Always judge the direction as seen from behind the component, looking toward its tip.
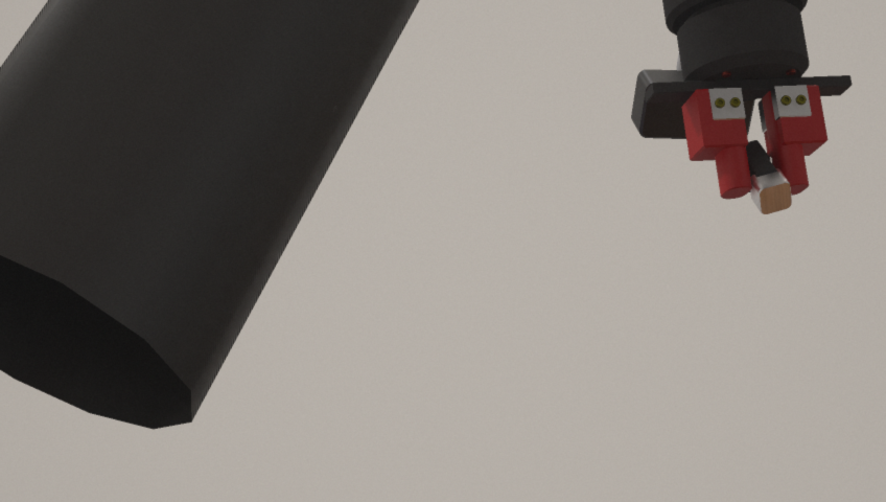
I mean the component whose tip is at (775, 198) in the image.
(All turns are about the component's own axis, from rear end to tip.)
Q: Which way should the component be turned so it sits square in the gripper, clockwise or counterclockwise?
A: Counterclockwise

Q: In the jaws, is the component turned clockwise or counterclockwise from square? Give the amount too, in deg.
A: Clockwise, 15°

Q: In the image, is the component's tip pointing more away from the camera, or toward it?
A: Toward
